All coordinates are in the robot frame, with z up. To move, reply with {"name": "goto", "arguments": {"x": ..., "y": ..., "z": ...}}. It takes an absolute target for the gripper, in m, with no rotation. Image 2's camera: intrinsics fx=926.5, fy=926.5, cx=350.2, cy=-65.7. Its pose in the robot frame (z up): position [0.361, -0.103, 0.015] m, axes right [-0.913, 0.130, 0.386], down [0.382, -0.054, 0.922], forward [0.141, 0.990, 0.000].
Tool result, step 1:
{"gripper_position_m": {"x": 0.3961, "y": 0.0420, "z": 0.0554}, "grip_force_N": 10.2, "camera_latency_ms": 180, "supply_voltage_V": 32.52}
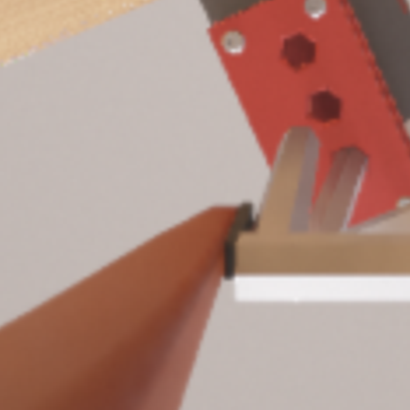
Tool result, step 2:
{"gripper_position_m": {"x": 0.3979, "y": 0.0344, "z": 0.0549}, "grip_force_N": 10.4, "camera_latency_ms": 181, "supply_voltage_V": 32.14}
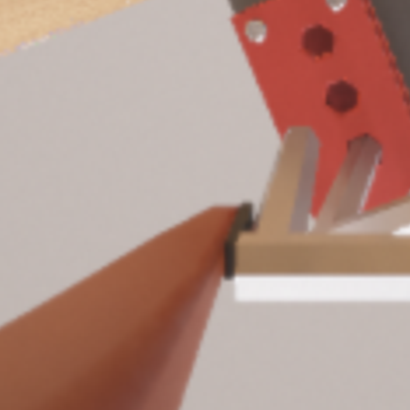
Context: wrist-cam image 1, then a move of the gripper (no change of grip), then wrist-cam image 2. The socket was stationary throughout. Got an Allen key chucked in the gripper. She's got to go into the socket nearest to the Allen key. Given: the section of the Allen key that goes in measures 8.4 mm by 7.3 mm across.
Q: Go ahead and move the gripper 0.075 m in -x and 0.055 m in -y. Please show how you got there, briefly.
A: Now at {"x": 0.3979, "y": 0.0344, "z": 0.0549}
Move by {"x": -0.0750, "y": -0.0550, "z": 0.0000}
x: 0.3979 - 0.0750 = 0.3229
y: 0.0344 - 0.0550 = -0.0206
z: 0.0549 + 0.0000 = 0.0549
=> {"name": "goto", "arguments": {"x": 0.3229, "y": -0.0206, "z": 0.0549}}
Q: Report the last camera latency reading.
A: 181 ms
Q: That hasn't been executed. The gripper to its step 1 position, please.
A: {"name": "goto", "arguments": {"x": 0.3961, "y": 0.0420, "z": 0.0554}}
